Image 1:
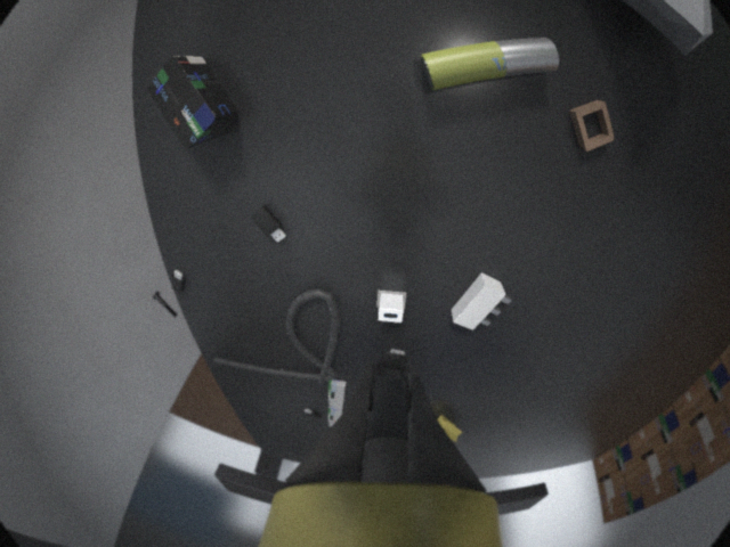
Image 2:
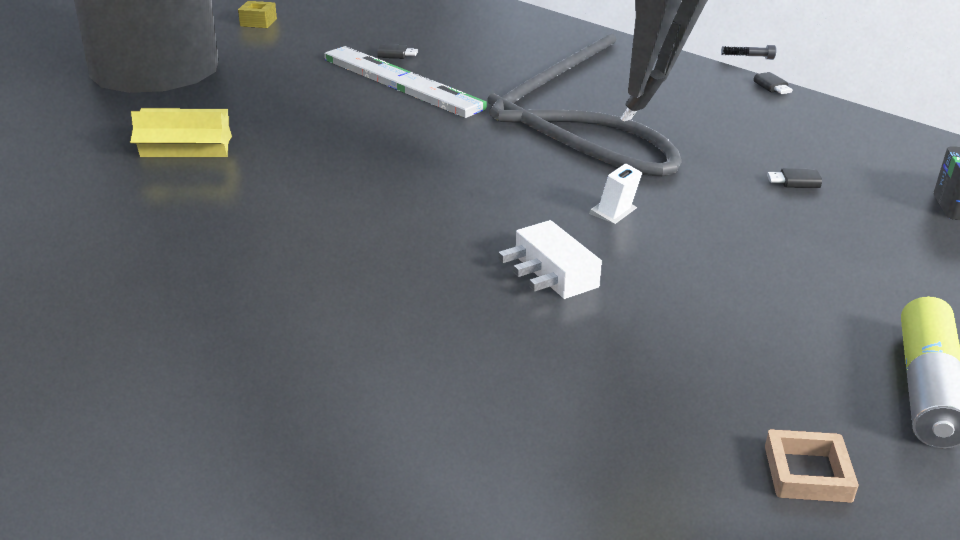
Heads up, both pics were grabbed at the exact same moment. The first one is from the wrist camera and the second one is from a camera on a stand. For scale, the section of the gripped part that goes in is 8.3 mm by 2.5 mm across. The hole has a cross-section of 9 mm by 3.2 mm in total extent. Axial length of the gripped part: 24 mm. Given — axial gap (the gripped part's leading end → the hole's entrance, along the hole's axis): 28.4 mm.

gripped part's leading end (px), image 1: [397, 352]
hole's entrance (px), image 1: [390, 315]
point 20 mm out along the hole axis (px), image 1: [389, 334]
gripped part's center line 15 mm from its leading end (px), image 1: [392, 364]
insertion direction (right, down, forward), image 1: [0.11, -0.42, 0.90]
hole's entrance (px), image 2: [625, 173]
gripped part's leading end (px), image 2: [625, 118]
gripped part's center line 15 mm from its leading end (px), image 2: [644, 91]
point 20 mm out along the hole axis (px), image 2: [637, 136]
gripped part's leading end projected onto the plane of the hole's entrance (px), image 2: [609, 172]
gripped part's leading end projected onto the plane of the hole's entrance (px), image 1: [398, 323]
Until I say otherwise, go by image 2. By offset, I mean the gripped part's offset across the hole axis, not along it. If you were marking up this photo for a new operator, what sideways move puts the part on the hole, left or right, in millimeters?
Right, 7.2 mm
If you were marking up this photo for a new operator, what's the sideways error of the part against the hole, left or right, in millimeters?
Left, 7.2 mm
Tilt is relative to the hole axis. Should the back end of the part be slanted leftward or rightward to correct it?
It should be slanted leftward.
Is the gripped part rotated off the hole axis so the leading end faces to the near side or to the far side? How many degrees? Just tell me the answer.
7° to the near side
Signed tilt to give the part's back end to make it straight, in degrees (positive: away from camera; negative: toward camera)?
-7°
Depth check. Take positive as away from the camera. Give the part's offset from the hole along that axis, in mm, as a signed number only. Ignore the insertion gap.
-2.9
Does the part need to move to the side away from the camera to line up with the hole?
Yes
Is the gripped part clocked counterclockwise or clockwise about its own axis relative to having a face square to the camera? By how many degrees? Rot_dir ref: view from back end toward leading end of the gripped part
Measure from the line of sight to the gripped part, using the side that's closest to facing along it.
16° clockwise
